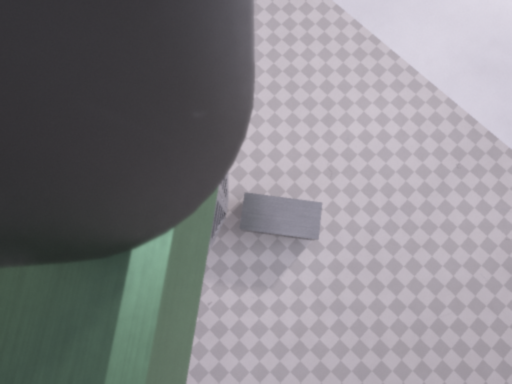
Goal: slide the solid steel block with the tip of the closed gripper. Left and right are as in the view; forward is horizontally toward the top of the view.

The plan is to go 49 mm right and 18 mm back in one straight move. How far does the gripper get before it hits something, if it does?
About 9 mm
